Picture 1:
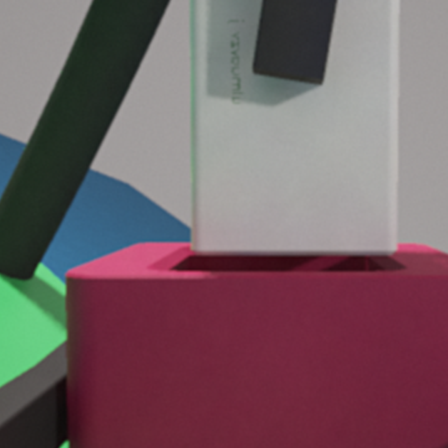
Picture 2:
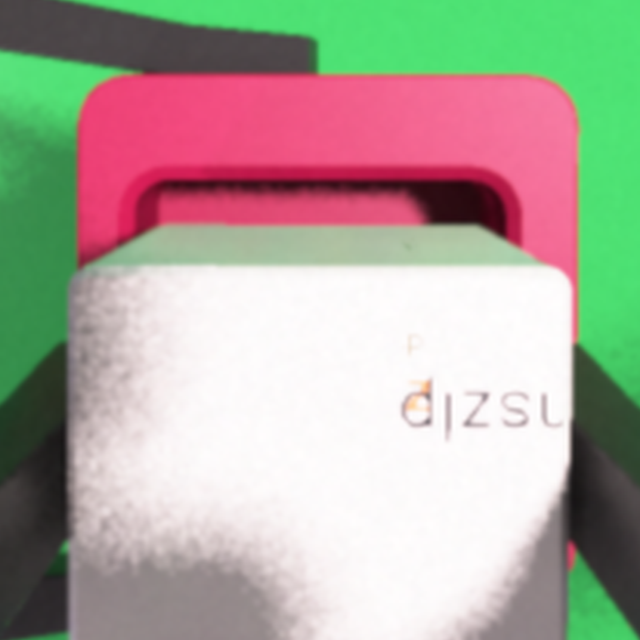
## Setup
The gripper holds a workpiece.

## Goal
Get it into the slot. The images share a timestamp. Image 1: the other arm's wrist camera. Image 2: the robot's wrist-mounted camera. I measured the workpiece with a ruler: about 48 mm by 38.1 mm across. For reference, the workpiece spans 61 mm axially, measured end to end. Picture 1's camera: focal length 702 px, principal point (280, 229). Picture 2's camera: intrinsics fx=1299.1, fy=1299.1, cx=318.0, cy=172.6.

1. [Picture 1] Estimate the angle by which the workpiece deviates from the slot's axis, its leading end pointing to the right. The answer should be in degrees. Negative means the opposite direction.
0
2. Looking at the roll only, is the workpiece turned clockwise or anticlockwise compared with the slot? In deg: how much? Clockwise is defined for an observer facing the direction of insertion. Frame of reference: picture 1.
0°
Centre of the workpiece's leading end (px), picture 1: (292, 245)
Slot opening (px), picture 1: (277, 255)
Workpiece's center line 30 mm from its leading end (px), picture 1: (292, 105)
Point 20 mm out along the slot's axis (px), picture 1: (277, 163)
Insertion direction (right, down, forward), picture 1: [0.00, 1.00, 0.06]
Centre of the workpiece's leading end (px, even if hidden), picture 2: (318, 358)
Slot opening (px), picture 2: (320, 333)
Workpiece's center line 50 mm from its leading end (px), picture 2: (318, 440)
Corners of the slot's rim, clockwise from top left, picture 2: (131, 179), (509, 180), (507, 486), (132, 485)
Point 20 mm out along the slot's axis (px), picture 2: (320, 356)
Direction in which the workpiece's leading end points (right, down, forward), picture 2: [0.00, -0.03, 1.00]
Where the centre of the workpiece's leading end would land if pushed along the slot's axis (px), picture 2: (318, 355)
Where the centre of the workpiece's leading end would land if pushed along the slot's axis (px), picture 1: (292, 255)
